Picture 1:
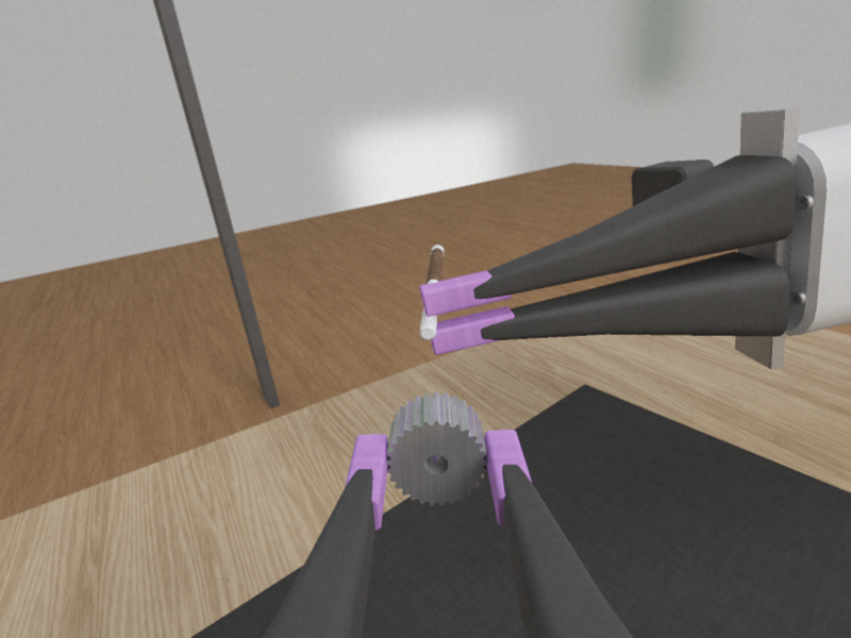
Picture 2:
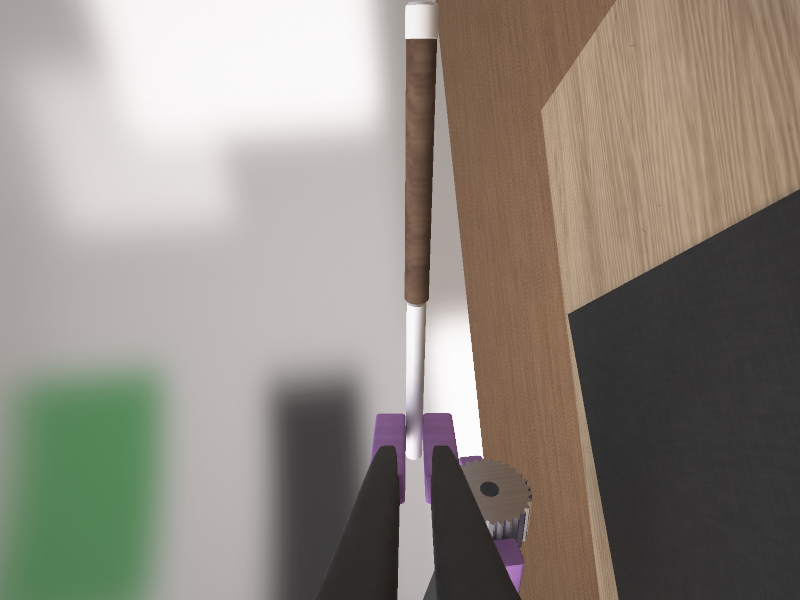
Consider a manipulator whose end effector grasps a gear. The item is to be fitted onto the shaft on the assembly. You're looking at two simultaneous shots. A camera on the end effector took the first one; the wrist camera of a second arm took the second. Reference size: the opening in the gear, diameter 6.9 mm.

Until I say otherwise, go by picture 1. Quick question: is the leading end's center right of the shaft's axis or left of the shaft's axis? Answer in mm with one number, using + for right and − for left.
+5.4
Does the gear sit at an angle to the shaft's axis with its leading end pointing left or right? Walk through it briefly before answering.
Leading end at (436, 432)
10 mm back along its center line: (436, 451)
If it were straight, that would be at (435, 450)
The difference has a component of 1.3 px right
At about 3.31 px/mm, that's 1.3 / 3.31 = 0.4 mm
Its back end leans asin(0.4 / 10) = 2° that way, so its leading end points left
=> Left
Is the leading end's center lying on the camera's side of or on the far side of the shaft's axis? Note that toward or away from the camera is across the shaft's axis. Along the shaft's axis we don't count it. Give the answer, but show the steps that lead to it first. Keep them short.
Picture 1: leading end at (436, 432), shaft at (427, 333)
Picture 2: leading end at (489, 489), shaft at (413, 455)
Let g be the gap along the axis, d the offset away from picture 1's camera, and s the offset to the right in picture 1
s ≈ 5.4 mm
In picture 1 it looks 31.2 mm out along the axis: 0.37 g + 0.93 d - 0.04 s = 31.2
In picture 2 it looks 10.7 mm out along the axis: 0.7 g - 0.2 d + 0.69 s = 10.7
Solving: g = 17.6 mm, d = 26.8 mm
=> Far side
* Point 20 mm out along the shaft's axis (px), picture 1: (424, 358)
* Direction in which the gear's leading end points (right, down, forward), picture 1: [0.01, -0.36, 0.93]
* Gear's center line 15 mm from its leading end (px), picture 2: (487, 518)
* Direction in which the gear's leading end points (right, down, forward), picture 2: [-0.02, -0.90, -0.43]
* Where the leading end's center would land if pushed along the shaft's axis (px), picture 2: (494, 452)
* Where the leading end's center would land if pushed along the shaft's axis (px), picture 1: (437, 404)
